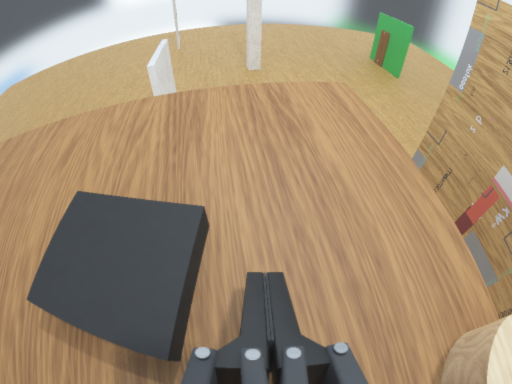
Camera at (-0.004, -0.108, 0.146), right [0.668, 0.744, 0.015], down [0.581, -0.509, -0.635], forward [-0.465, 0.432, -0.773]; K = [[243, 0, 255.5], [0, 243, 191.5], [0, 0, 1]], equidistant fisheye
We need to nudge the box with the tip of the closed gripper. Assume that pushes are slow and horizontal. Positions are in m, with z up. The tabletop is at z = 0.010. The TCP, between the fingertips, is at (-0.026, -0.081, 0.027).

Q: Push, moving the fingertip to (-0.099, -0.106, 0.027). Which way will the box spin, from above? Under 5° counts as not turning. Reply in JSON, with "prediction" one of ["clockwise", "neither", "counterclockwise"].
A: {"prediction": "counterclockwise"}

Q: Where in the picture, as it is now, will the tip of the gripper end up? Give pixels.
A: (151, 222)

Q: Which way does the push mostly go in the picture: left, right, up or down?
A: left

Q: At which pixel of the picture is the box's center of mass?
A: (113, 265)

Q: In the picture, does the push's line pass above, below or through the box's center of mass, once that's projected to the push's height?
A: Above it

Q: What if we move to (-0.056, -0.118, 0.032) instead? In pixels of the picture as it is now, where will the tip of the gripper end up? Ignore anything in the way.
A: (168, 286)
